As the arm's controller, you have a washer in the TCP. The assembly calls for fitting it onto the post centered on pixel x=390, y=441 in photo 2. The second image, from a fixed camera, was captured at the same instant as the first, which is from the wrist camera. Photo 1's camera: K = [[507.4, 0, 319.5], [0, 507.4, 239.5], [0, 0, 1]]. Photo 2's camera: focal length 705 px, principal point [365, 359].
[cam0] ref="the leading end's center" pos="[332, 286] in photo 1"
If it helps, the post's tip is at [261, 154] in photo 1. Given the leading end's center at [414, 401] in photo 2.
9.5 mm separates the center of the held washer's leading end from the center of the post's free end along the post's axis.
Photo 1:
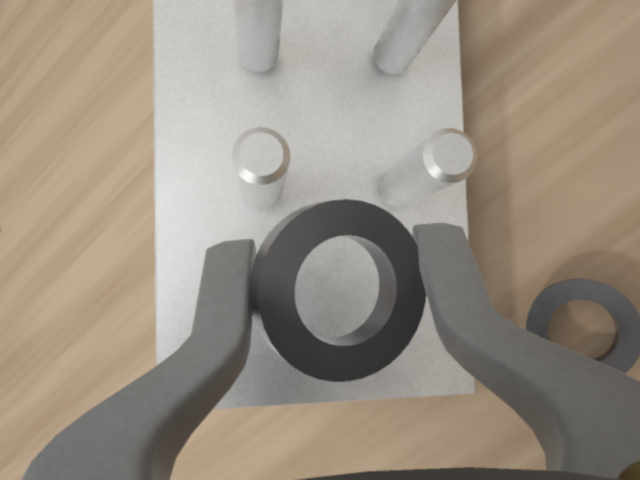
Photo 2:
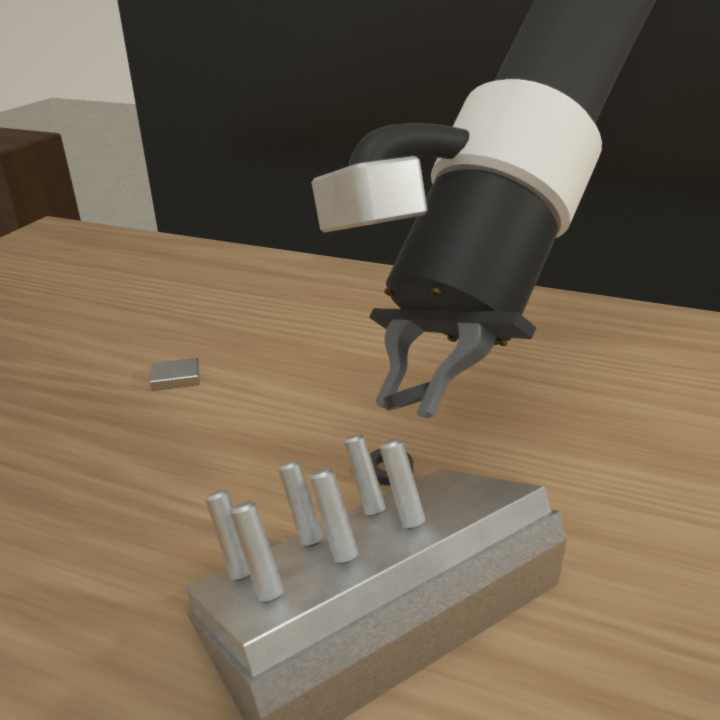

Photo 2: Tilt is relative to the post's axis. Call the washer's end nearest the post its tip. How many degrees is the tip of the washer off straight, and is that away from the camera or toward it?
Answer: 14°, toward the camera
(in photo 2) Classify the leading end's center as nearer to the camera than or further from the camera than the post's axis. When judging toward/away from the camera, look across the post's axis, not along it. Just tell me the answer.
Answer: further
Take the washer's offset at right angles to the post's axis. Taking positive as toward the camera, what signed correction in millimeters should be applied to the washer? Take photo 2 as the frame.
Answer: +20.0 mm
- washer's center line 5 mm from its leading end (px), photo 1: [345, 290]
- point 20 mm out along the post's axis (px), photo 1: [261, 119]
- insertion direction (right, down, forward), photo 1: [-0.11, 0.06, 0.99]
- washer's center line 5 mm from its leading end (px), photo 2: [410, 391]
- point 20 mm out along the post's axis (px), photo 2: [377, 395]
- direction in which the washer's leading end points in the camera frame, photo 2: [0.31, 0.94, -0.13]
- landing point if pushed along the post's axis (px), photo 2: [420, 422]
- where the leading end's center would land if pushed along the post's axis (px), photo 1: [325, 284]
